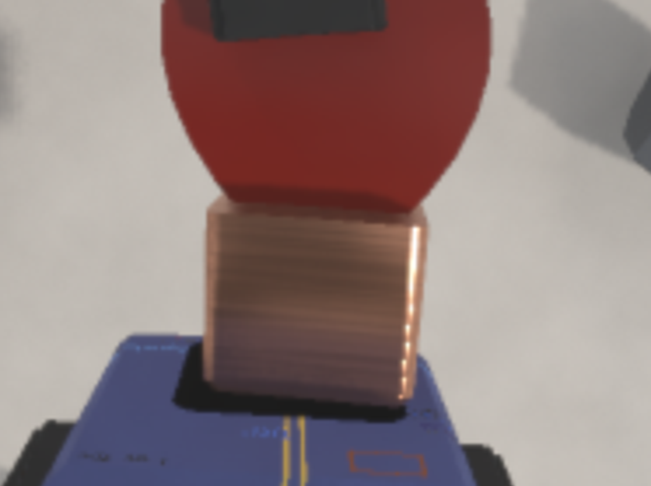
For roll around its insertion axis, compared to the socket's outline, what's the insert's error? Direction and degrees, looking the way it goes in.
Clockwise 5°
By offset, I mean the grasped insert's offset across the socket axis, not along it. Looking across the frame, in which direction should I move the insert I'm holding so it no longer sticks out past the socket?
To the left.
